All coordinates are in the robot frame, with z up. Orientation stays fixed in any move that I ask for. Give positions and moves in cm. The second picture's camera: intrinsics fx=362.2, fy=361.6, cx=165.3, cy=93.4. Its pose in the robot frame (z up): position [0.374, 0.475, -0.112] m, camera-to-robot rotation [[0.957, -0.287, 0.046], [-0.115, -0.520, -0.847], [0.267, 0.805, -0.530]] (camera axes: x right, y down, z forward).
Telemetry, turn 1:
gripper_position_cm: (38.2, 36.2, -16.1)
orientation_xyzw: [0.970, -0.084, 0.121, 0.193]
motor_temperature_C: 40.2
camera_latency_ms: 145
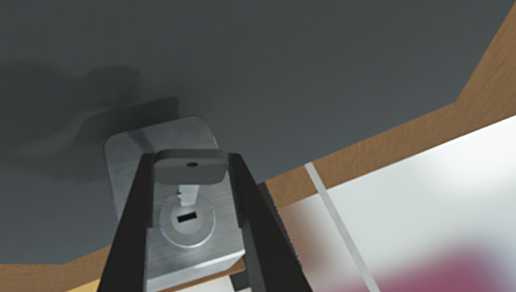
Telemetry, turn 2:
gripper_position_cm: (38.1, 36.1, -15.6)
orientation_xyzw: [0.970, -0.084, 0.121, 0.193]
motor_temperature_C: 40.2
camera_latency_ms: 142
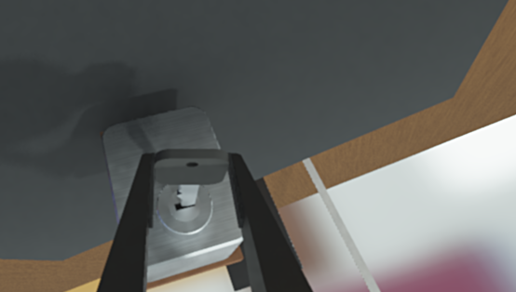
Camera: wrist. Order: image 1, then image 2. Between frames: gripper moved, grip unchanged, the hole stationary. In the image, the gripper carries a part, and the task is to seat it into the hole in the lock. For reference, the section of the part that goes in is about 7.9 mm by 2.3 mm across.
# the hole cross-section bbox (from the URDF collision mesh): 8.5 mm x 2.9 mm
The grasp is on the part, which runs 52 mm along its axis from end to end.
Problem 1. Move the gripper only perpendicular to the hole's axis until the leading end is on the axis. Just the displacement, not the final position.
(0.0, 0.0, 0.1)
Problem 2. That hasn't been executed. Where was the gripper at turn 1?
(38.2, 36.2, -16.1)
